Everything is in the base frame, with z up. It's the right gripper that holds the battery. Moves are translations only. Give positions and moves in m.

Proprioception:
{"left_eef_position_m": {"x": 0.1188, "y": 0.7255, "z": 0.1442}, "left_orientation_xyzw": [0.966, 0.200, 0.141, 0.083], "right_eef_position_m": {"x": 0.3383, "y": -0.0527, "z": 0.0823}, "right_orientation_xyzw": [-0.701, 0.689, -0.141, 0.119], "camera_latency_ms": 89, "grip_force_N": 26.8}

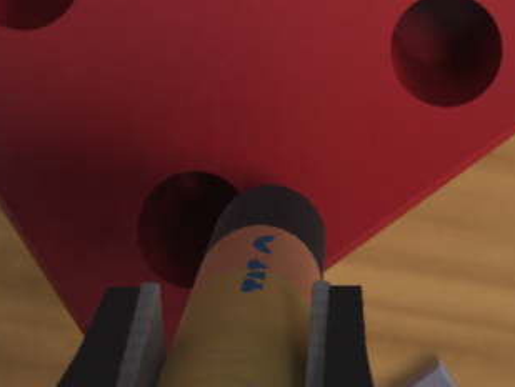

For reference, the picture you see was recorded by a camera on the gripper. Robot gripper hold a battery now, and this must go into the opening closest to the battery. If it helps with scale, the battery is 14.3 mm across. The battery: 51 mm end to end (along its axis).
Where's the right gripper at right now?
{"x": 0.3383, "y": -0.0527, "z": 0.0823}
